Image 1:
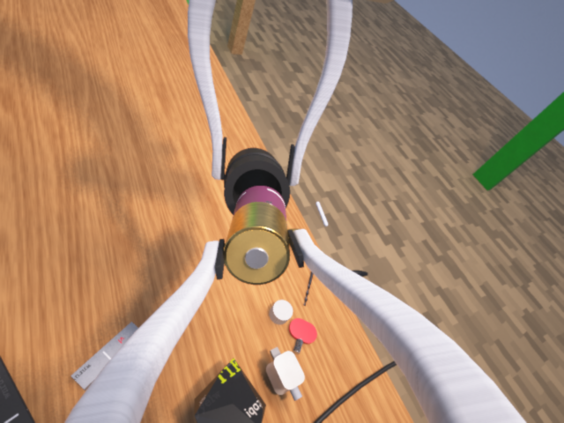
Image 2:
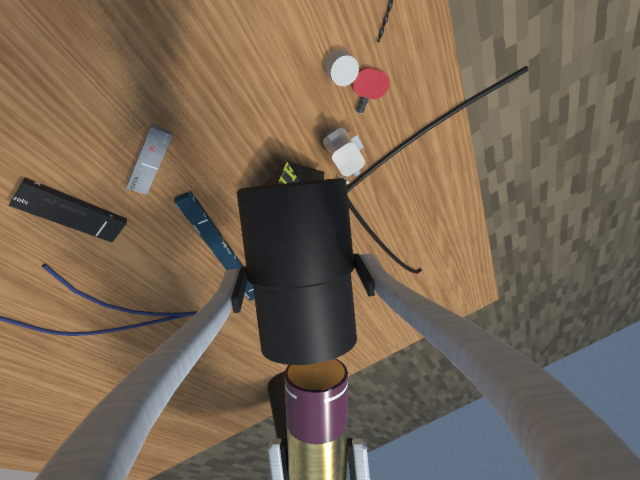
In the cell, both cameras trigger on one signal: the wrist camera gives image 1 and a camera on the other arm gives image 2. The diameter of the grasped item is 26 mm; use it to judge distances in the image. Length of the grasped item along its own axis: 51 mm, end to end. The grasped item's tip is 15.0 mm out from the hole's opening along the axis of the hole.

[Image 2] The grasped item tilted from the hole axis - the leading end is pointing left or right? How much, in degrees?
Right, 5°
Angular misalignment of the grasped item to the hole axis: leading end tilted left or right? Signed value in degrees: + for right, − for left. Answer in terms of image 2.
+5
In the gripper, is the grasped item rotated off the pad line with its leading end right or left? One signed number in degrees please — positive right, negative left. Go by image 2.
+6
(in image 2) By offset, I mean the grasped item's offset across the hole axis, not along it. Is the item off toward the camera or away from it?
away
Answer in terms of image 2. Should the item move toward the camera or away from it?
toward
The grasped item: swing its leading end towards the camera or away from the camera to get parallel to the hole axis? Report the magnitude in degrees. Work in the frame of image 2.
Away, 7°
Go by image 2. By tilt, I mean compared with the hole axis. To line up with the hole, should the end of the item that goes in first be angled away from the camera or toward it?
away
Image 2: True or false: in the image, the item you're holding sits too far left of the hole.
False
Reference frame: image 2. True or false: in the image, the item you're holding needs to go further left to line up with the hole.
True
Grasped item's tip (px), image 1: (260, 208)
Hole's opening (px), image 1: (257, 193)
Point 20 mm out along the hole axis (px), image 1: (259, 202)
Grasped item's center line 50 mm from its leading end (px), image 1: (256, 257)
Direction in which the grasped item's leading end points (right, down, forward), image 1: [-0.03, -0.36, 0.93]
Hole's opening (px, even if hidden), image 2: (309, 341)
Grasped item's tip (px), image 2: (316, 371)
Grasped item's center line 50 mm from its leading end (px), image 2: (318, 471)
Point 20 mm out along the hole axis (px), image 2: (314, 389)
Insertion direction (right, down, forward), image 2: [-0.10, -0.99, -0.12]
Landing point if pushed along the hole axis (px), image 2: (312, 336)
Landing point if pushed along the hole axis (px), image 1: (259, 201)
